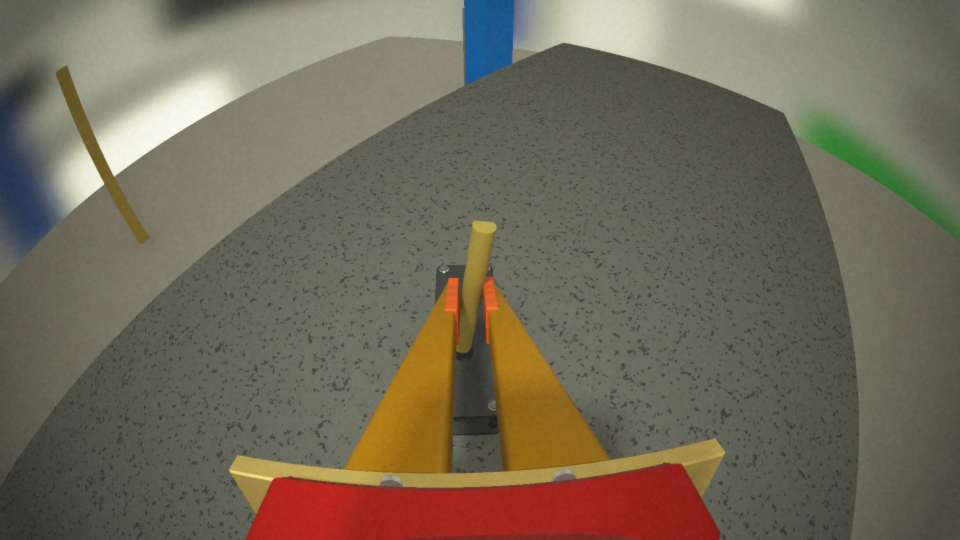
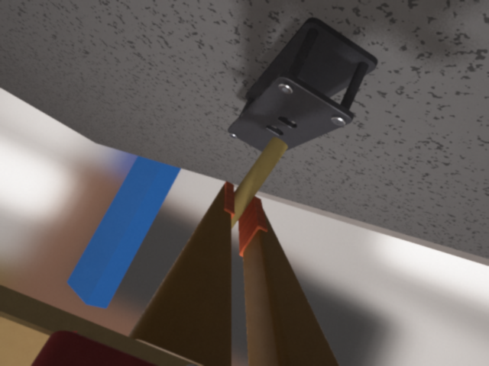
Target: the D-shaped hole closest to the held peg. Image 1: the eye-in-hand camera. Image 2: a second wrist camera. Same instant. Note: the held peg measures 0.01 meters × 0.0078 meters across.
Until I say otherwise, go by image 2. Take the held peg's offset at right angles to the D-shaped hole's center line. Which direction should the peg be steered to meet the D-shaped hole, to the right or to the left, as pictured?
It should be steered to the left.
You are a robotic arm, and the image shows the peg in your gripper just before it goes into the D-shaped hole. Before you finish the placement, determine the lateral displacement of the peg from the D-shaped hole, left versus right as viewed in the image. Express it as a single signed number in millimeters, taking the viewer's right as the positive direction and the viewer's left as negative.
+1.2 mm
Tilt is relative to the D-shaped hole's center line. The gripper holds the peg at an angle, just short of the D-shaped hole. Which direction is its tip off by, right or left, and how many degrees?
Right, 9 degrees
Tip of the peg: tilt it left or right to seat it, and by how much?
Left by 9°
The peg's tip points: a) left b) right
b
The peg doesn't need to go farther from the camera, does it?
Yes, it does.
